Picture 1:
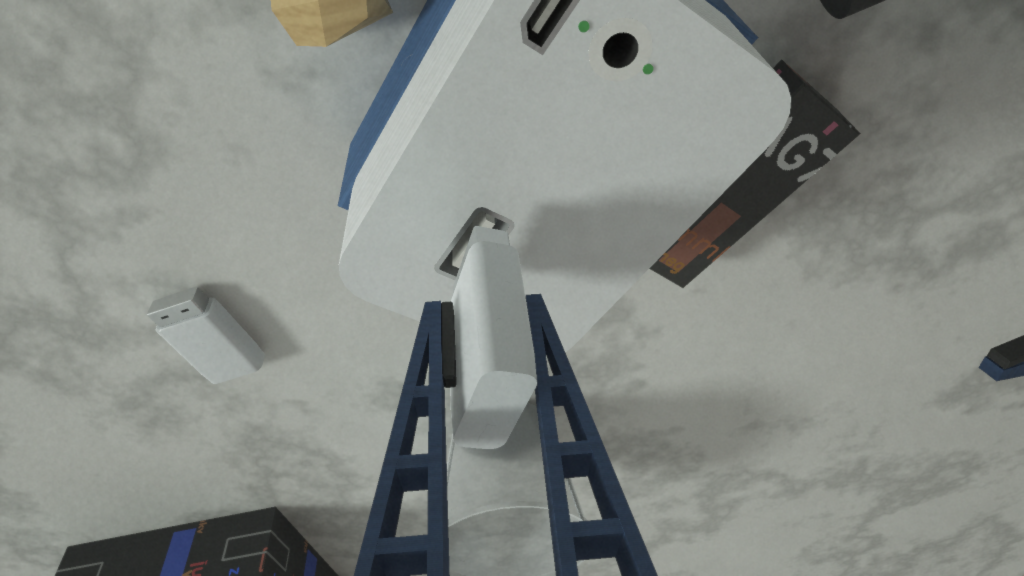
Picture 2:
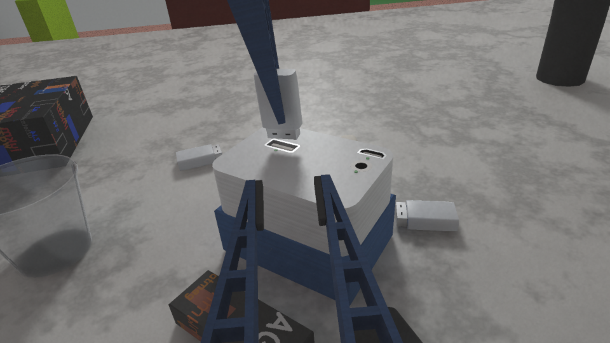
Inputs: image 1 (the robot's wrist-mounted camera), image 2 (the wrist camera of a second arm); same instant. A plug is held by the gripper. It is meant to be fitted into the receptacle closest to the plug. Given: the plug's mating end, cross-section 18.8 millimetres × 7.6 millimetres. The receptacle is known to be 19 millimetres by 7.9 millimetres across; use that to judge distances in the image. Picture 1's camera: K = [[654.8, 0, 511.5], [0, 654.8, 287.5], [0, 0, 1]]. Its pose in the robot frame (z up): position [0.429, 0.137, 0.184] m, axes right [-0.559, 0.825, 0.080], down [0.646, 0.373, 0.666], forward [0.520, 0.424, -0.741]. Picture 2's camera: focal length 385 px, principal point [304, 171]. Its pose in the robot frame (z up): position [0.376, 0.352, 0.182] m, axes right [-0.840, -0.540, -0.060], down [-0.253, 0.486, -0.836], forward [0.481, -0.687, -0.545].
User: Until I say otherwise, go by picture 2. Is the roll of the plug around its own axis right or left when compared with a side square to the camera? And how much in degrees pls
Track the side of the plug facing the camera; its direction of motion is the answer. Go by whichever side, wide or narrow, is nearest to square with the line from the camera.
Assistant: 23° left
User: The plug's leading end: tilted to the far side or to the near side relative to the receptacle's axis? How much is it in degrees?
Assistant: 1° to the far side
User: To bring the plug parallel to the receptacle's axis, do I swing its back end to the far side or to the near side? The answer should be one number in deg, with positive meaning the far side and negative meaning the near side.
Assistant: 1
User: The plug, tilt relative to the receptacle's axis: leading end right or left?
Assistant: Right
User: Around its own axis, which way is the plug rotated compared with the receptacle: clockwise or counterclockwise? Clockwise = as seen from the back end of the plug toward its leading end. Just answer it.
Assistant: Counterclockwise
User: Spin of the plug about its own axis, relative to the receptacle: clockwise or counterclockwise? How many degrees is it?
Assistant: 15° counterclockwise
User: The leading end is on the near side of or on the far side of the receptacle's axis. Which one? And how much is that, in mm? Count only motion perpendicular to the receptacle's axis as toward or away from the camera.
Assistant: 1.3 mm to the near side
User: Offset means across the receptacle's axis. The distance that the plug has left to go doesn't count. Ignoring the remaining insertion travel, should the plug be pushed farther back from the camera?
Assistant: Yes.
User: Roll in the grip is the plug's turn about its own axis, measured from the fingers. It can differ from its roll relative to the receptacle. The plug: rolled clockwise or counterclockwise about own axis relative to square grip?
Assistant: Clockwise
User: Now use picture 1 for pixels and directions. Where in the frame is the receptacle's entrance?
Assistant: [473, 247]
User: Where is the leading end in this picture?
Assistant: [479, 260]
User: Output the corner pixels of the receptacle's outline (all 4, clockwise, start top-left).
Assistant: [480, 210], [510, 224], [467, 281], [437, 268]
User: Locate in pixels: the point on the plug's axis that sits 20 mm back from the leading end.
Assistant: [485, 328]
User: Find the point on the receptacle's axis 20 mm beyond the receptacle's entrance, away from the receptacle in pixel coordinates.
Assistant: [477, 307]
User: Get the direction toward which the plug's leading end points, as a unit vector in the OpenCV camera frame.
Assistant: [-0.10, -0.69, 0.71]
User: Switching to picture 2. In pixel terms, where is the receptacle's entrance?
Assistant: [282, 145]
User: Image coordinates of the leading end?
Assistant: [284, 136]
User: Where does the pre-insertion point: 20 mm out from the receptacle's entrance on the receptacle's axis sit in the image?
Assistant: [279, 115]
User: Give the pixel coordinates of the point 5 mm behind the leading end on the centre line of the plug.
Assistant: [282, 128]
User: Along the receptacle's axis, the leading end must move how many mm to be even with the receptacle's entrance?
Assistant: 7.0 mm
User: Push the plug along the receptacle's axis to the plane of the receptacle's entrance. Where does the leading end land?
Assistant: [285, 146]
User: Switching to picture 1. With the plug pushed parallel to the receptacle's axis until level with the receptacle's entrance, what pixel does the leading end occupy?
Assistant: [478, 240]
